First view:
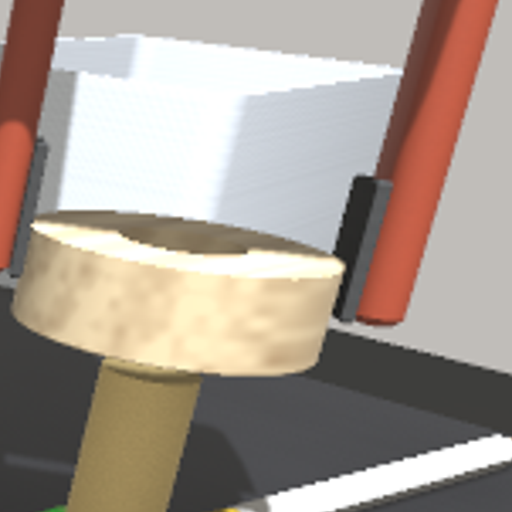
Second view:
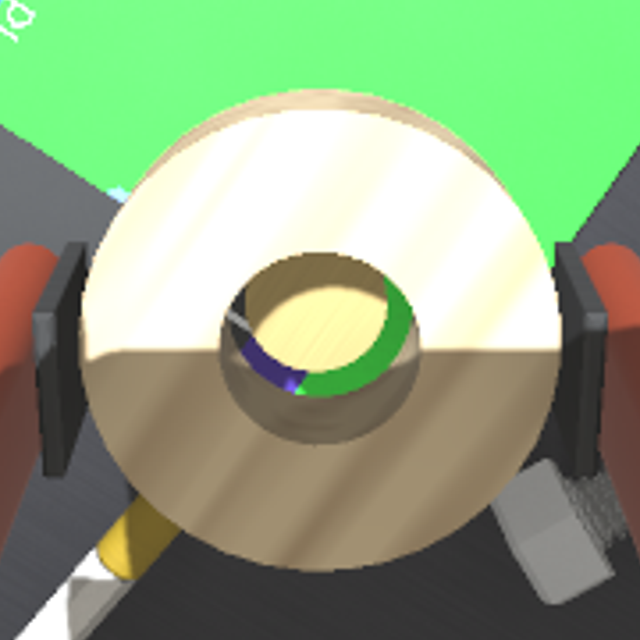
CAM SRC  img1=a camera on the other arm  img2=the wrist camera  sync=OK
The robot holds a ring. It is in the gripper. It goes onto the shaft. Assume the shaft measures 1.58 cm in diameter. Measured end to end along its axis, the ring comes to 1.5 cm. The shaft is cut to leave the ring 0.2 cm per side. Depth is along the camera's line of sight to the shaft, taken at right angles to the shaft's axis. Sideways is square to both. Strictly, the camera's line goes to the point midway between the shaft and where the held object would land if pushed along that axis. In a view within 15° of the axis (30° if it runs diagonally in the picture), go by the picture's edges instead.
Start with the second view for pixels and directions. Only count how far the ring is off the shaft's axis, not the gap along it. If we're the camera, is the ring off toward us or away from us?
toward us
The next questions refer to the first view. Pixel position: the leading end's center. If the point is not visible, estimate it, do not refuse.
[159, 332]
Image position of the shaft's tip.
[151, 370]
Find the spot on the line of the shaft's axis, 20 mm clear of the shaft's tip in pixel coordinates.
[182, 251]
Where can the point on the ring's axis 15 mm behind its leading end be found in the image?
[182, 241]
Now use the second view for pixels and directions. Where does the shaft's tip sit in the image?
[315, 303]
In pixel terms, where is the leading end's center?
[319, 308]
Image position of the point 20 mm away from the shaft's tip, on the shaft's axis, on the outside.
[315, 357]
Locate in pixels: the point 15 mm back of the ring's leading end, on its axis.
[320, 350]
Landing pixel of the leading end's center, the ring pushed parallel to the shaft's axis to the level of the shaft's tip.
[319, 292]
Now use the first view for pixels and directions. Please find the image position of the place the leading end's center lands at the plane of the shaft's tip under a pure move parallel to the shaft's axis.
[149, 371]
